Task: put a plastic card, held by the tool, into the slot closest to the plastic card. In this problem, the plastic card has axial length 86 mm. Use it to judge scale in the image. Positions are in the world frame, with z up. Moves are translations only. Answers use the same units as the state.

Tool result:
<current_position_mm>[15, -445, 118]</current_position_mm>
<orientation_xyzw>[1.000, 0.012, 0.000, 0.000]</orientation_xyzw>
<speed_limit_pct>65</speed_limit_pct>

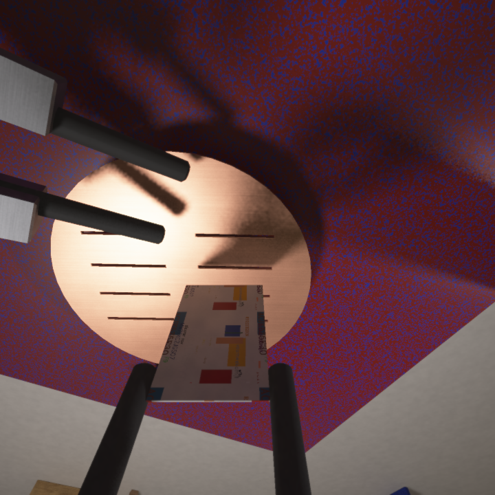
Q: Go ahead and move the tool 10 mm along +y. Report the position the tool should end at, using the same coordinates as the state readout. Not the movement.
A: [15, -435, 118]
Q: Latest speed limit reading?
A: 65%
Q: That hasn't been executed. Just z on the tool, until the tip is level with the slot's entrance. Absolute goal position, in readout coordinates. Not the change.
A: [15, -445, 102]
